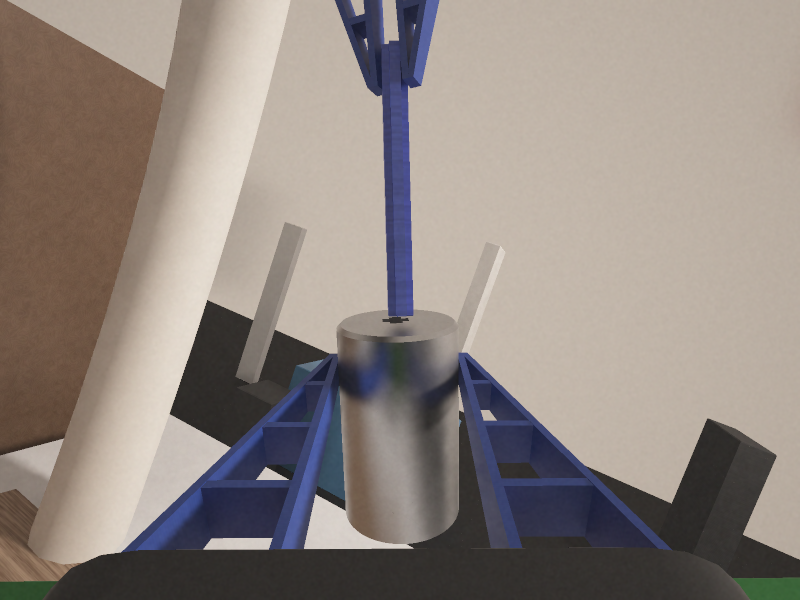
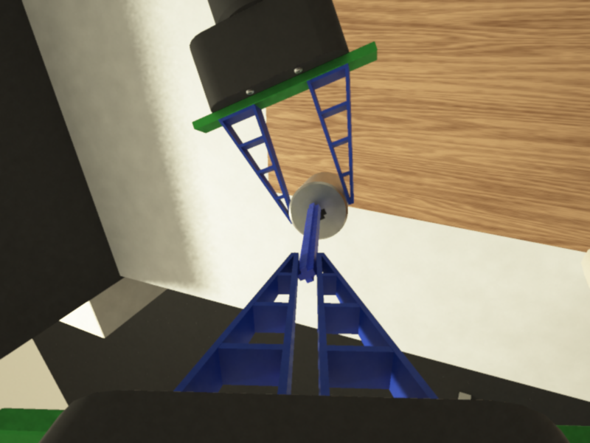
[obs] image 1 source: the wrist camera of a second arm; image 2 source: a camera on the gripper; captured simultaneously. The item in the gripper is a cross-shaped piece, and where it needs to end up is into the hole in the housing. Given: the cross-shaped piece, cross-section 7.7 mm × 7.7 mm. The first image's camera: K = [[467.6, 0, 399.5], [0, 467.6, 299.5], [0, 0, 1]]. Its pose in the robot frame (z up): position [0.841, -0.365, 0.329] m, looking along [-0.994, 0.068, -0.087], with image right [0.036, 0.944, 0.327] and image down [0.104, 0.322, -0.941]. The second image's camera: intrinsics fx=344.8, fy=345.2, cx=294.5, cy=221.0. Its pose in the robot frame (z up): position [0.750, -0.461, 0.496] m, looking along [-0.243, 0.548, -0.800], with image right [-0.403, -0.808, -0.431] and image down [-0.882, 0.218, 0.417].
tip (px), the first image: (400, 315)
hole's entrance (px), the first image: (395, 320)
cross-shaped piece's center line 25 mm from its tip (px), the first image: (398, 234)
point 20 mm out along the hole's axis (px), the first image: (393, 257)
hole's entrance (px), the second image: (319, 213)
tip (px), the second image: (314, 208)
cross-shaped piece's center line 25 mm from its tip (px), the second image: (312, 223)
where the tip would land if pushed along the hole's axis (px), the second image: (314, 207)
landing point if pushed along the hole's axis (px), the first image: (400, 323)
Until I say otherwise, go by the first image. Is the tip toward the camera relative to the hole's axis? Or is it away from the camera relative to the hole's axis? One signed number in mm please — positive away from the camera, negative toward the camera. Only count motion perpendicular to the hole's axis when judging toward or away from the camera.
-5
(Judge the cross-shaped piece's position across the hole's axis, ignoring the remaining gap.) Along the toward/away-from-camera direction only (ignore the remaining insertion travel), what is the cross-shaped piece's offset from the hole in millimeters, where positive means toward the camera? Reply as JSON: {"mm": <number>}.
{"mm": 5}
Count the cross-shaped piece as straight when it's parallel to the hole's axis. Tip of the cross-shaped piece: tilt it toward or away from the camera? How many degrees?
Away, 9°
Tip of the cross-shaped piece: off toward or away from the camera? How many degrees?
Toward, 9°
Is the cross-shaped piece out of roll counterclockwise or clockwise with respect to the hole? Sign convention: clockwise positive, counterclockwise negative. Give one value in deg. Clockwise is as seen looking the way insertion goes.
0
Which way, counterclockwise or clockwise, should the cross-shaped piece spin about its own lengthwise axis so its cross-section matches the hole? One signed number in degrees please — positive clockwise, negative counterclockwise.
0
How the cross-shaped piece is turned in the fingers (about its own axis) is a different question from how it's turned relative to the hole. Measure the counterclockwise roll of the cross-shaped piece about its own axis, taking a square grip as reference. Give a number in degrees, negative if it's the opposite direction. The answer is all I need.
26
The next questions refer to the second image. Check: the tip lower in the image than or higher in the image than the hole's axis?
higher
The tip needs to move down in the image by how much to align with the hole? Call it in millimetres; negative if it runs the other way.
4
